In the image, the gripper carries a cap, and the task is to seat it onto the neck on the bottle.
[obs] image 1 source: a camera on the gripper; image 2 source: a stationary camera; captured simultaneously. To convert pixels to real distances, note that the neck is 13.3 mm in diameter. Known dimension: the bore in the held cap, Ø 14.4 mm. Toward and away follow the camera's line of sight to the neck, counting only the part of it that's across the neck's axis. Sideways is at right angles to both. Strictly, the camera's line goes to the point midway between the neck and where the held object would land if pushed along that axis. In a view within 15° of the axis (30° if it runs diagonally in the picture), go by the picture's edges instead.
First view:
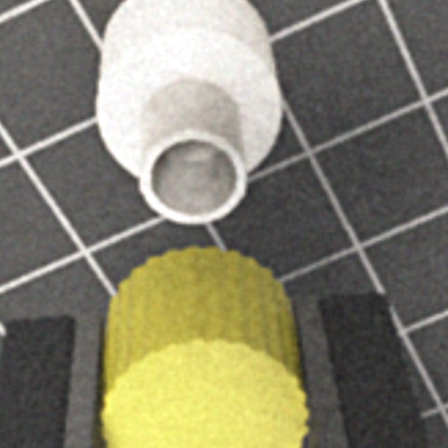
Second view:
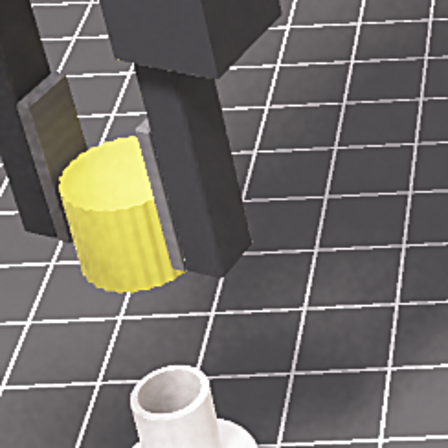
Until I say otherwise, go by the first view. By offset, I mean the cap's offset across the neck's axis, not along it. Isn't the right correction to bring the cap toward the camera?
Yes
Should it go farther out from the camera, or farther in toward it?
Farther in toward the camera, 1.3 mm.
